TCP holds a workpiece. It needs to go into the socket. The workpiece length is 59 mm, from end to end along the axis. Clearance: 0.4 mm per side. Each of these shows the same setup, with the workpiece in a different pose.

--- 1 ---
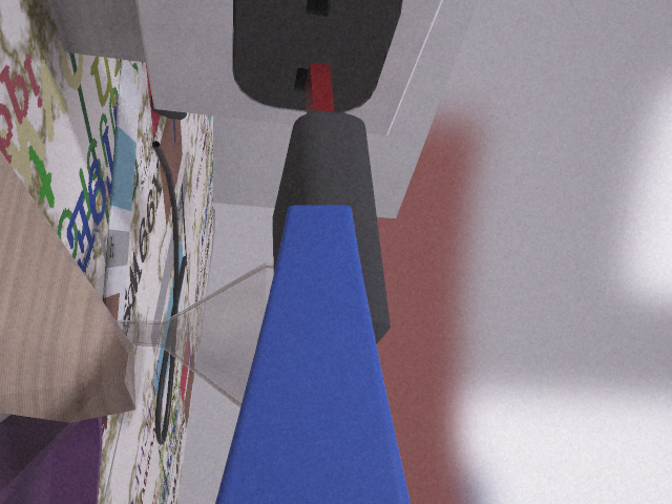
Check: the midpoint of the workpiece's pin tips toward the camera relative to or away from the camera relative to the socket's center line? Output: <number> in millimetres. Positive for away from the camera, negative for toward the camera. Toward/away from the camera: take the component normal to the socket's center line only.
6.0
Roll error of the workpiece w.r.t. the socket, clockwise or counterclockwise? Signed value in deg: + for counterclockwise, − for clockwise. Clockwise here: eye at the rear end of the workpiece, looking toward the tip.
-2
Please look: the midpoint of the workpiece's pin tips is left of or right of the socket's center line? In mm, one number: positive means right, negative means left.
-0.8
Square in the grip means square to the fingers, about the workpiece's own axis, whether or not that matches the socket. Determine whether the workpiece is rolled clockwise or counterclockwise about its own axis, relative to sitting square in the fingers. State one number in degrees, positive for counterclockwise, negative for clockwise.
-12
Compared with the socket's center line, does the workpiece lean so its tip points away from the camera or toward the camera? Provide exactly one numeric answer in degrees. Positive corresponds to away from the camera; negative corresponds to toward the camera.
-3

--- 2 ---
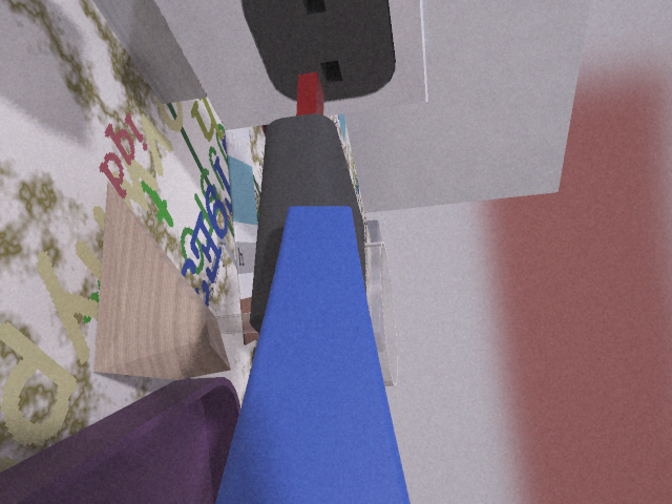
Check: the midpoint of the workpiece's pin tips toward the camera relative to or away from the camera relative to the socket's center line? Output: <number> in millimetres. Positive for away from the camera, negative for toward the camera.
-0.2
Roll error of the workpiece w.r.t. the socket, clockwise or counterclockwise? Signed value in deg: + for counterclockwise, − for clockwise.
0
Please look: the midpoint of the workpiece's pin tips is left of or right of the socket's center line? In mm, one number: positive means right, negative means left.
0.3
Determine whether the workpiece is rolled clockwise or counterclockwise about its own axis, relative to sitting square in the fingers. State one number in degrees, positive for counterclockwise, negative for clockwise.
11
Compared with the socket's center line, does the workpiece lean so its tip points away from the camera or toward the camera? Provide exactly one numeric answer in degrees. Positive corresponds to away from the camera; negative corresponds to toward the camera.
0

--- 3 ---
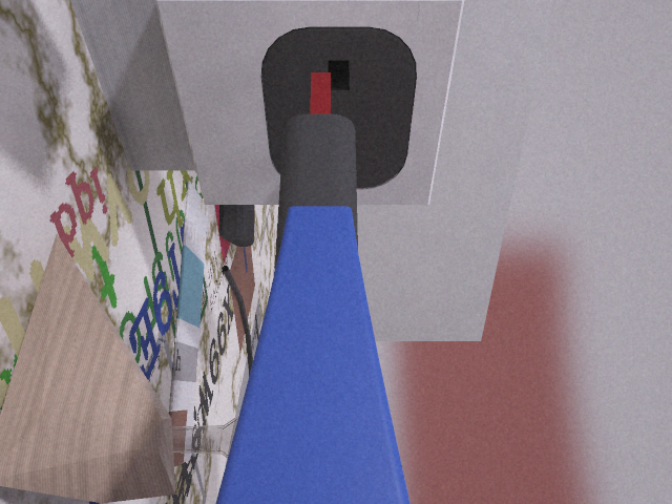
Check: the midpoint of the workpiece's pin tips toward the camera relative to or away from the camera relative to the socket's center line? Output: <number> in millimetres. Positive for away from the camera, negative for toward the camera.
-2.8
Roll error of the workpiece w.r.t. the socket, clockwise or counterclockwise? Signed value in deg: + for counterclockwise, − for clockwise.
0
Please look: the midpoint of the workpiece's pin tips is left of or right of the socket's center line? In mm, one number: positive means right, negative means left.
-3.7
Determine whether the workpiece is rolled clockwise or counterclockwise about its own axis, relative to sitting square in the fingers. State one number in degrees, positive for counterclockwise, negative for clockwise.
0
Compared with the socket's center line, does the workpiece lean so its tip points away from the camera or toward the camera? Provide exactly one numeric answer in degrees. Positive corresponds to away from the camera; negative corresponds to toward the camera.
-15

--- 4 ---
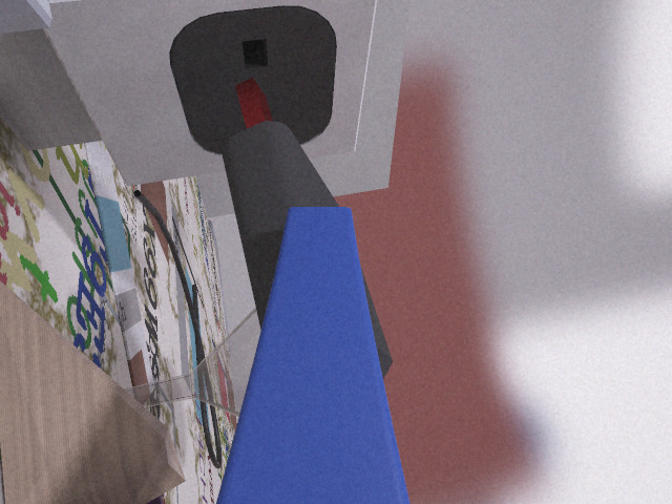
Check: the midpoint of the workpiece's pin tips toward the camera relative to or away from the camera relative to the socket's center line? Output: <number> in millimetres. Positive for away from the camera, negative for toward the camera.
1.6
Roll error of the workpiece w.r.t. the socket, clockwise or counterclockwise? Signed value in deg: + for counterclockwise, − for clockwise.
21
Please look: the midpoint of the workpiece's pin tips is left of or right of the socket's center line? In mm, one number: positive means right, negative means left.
1.3
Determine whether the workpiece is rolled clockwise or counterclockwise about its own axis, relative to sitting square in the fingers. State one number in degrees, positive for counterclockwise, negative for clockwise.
18
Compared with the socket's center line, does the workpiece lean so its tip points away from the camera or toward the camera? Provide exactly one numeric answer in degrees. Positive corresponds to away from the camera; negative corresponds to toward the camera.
1

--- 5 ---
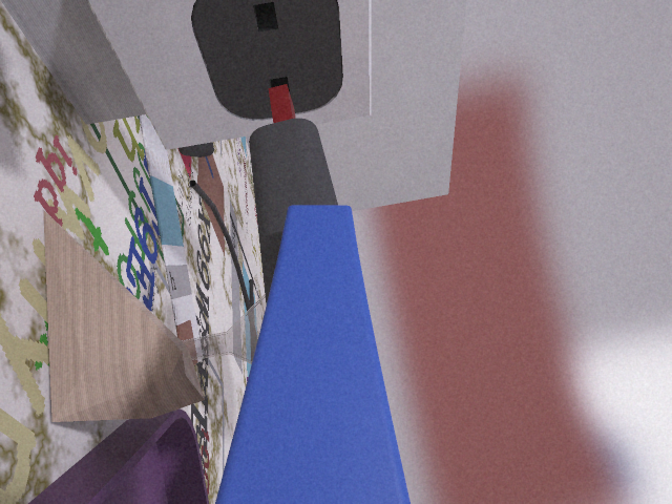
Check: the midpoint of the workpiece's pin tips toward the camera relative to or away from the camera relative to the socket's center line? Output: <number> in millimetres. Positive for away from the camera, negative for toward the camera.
1.5
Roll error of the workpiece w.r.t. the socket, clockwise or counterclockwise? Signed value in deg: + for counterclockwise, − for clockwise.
6
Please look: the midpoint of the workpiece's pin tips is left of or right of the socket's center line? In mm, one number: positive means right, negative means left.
1.5
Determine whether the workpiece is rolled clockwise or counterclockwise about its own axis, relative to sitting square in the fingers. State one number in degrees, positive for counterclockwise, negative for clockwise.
9
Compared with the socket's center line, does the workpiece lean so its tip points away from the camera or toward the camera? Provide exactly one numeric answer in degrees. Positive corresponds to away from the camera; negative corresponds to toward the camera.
3

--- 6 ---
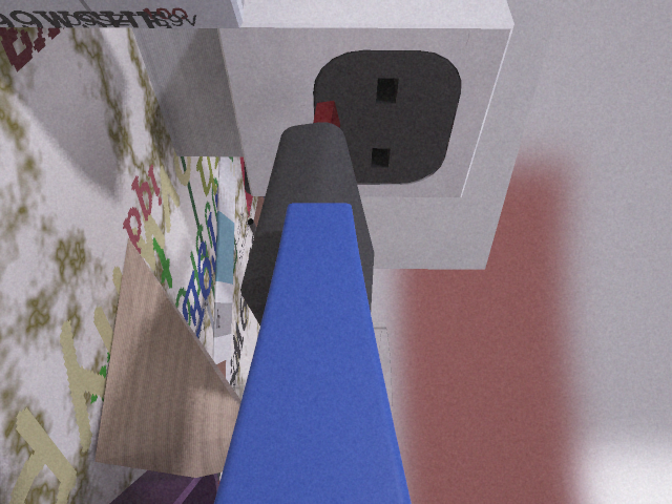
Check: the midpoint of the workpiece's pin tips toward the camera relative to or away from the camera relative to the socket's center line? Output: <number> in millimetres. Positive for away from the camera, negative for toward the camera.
-0.9
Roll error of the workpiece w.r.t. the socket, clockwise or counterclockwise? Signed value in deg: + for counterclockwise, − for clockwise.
13
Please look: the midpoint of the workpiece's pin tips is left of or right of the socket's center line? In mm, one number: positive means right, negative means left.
-11.1
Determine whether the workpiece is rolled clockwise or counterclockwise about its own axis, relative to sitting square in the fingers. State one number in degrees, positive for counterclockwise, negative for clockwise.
14
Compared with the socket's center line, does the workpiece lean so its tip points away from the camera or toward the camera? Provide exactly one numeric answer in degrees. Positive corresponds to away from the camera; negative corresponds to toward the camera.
7

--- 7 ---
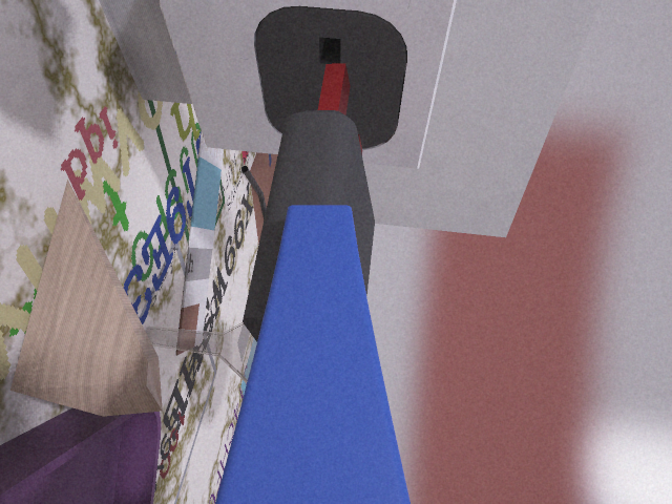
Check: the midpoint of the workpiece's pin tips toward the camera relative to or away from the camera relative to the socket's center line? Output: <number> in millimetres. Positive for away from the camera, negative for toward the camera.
-6.3
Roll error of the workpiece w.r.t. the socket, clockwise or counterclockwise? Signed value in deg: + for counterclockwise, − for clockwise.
9
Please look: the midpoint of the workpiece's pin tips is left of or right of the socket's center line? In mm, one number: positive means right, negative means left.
4.5
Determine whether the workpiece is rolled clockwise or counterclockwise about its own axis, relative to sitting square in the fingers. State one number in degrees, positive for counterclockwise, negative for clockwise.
9
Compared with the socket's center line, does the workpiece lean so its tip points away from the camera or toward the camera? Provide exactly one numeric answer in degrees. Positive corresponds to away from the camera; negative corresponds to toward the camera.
-4

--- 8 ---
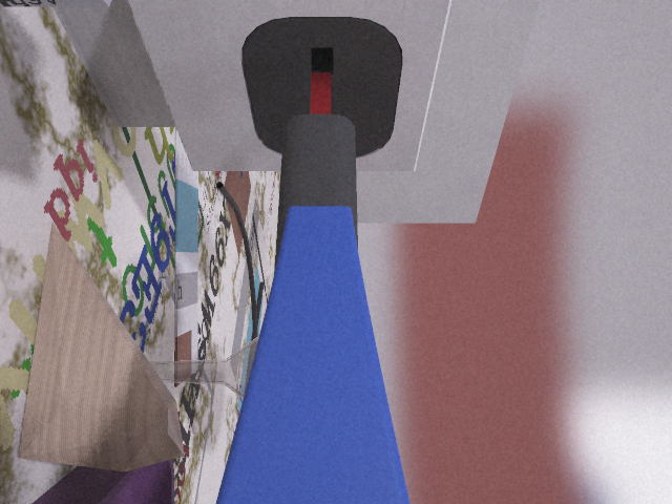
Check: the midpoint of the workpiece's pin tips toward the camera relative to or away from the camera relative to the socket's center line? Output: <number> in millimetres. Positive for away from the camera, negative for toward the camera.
0.0
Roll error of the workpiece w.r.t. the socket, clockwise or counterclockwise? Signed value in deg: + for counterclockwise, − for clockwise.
0
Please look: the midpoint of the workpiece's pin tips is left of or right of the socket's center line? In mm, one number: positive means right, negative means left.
0.0
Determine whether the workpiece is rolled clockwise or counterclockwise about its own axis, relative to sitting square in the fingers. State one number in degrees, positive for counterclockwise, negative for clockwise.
0
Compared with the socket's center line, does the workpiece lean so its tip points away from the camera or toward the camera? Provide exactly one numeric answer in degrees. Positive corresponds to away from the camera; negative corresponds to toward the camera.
0
